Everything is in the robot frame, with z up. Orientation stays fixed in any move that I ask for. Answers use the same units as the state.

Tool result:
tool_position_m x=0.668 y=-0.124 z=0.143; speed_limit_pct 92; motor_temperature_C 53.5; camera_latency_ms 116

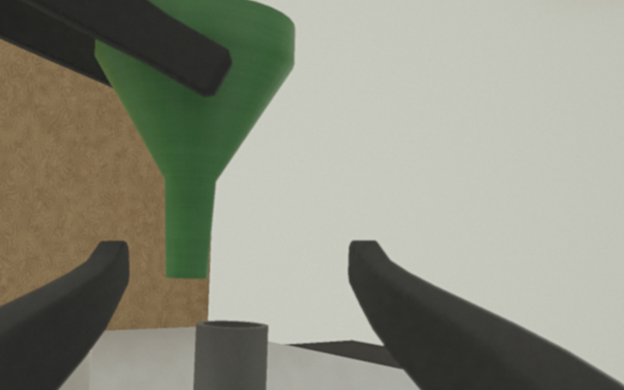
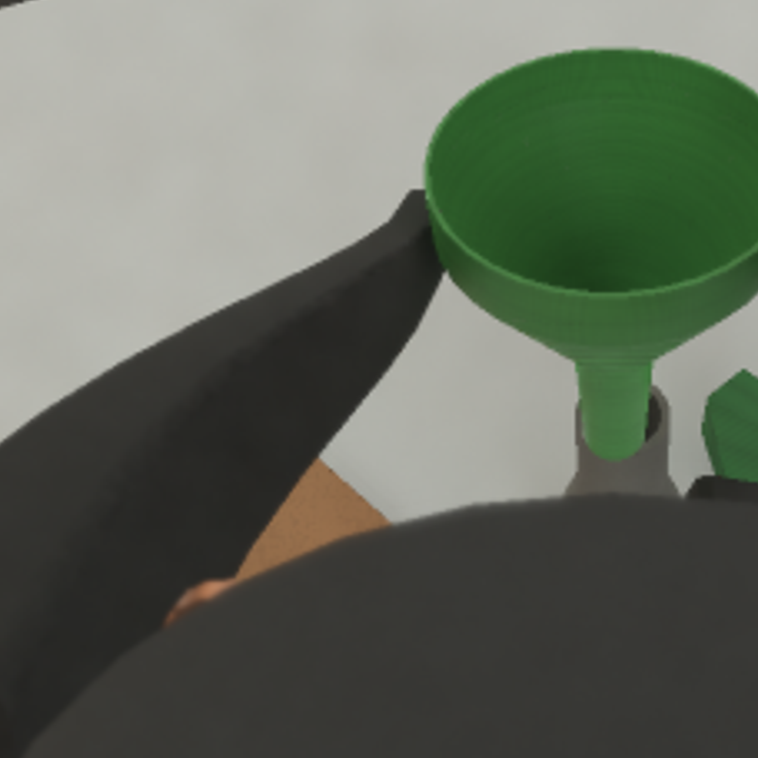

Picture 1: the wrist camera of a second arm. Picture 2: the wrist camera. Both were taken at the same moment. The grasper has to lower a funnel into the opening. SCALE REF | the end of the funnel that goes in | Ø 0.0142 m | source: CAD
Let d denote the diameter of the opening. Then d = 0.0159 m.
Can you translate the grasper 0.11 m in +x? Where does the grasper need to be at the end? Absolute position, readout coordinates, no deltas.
x=0.778 y=-0.124 z=0.143
